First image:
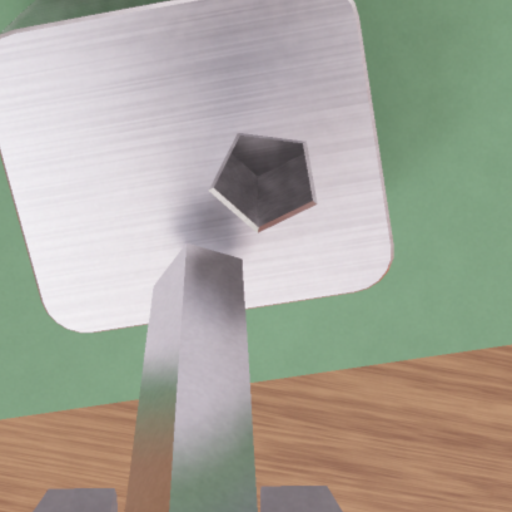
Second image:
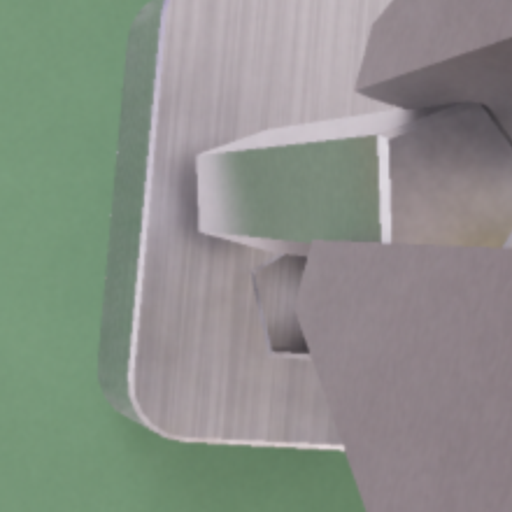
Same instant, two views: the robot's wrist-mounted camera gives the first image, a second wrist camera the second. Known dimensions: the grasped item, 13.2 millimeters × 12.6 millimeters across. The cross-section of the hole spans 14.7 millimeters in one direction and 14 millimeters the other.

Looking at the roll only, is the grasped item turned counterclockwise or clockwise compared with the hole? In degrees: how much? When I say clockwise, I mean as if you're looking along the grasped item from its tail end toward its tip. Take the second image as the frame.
clockwise, 10°
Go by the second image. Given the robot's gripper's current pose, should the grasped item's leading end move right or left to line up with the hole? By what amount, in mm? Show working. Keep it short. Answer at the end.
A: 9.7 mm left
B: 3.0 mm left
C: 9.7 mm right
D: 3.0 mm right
Tip at (248, 191), hole at (316, 299)
Gap along the axis ≈ 7.7 mm
Pushed straight in, it lands at (233, 194)
Its miss has a component of 83.6 px left
Scale that way ≈ 8.63 px/mm
Offset = 83.6 / 8.63 = 9.7 mm
So: C
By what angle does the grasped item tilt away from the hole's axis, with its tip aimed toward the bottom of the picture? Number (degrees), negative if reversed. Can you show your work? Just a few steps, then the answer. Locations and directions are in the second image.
Tip at (248, 191)
50 mm back along its center line: (381, 190)
If it were straight, that would be at (382, 166)
The difference has a component of 24.1 px toward the bottom of the picture
At about 12.29 px/mm, that's 24.1 / 12.29 = 2.0 mm
Its tail end leans asin(2.0 / 50) = 2° that way, so its tip points toward the top of the picture
So: -2
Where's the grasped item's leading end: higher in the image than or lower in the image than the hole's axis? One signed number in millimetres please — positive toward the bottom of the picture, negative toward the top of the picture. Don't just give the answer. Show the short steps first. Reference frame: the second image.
Tip at (248, 191), hole at (316, 299)
Gap along the axis ≈ 7.7 mm
Pushed straight in, it lands at (233, 194)
Its miss has a component of 105.0 px toward the top of the picture
Scale that way ≈ 8.84 px/mm
Offset = 105.0 / 8.84 = 11.9 mm
So: -11.9
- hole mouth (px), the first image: (265, 180)
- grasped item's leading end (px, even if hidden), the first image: (202, 283)
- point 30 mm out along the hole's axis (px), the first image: (269, 283)
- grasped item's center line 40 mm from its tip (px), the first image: (197, 477)
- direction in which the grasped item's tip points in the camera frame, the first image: [-0.01, -0.29, 0.96]
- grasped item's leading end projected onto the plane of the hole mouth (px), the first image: (205, 258)
